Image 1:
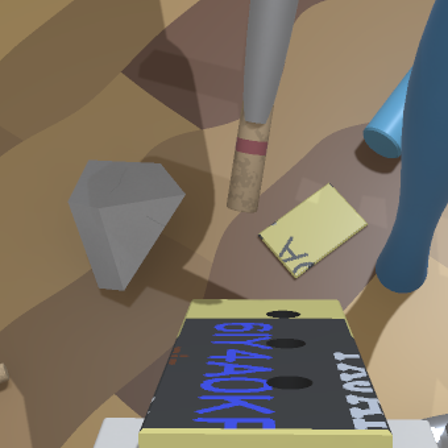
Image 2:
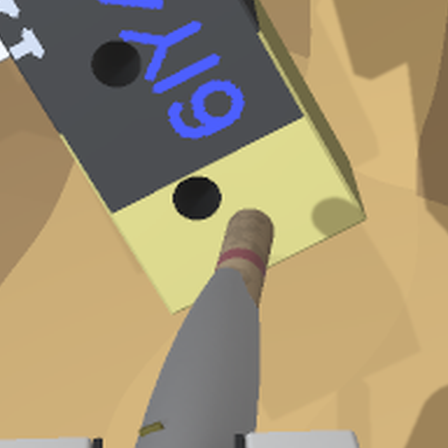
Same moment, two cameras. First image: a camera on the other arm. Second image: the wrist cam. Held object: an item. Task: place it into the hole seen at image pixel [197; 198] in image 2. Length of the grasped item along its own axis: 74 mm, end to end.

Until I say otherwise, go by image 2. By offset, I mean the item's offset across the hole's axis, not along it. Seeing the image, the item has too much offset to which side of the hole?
The right
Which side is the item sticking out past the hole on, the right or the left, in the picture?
right
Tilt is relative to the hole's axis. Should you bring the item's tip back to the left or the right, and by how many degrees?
The left, 10°
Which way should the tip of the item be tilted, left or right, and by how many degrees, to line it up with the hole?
Left, 10 degrees
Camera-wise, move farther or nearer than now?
Farther
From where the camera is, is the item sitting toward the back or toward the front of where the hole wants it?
front
